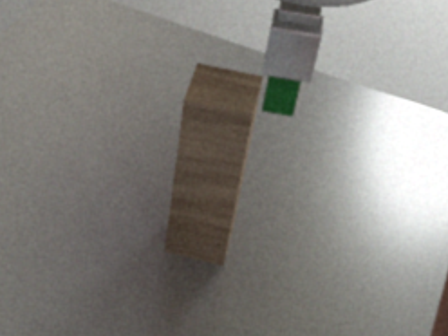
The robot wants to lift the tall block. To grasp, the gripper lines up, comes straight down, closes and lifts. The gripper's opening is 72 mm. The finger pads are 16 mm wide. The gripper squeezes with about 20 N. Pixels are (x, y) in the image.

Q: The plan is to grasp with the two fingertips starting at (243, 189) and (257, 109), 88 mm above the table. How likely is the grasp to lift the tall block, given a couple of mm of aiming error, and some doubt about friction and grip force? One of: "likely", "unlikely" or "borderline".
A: likely
